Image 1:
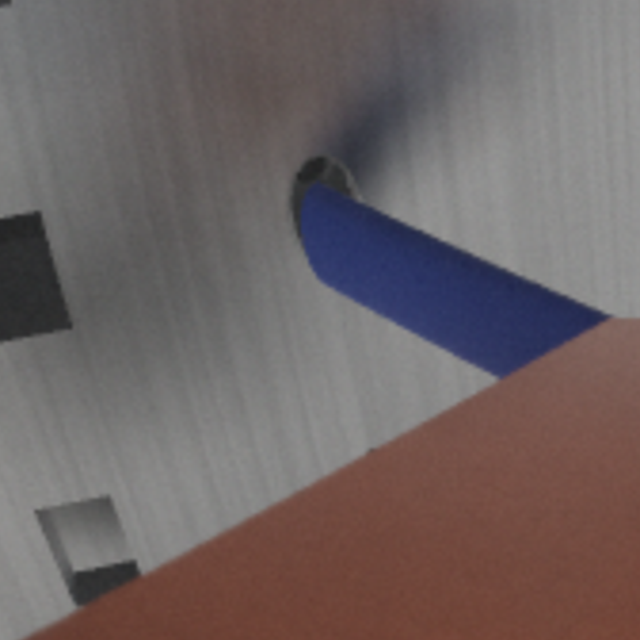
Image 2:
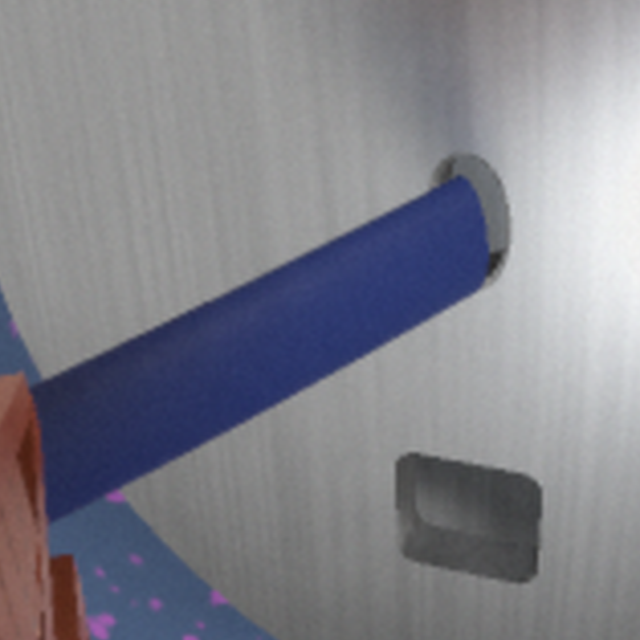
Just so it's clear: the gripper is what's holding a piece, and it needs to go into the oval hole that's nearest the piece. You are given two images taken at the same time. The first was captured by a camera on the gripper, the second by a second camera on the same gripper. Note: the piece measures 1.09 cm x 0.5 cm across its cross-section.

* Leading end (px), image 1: (324, 235)
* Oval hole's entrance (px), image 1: (326, 218)
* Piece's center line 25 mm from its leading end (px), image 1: (508, 327)
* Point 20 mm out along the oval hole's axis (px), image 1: (362, 329)
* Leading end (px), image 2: (466, 235)
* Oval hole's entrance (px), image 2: (467, 224)
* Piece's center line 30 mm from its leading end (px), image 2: (162, 396)
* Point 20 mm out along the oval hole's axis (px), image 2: (387, 360)
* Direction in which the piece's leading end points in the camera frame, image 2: [0.84, -0.34, 0.43]
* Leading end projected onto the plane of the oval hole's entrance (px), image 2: (474, 220)
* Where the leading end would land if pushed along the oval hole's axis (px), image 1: (321, 223)

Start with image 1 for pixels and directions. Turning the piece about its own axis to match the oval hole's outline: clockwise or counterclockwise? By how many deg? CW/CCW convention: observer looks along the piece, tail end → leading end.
Clockwise, 2°

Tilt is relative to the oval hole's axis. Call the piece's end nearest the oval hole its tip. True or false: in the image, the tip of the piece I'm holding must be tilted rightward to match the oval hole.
True

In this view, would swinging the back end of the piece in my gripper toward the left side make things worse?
No

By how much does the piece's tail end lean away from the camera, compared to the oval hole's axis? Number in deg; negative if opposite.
3

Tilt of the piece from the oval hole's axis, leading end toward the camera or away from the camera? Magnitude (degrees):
Toward, 3°
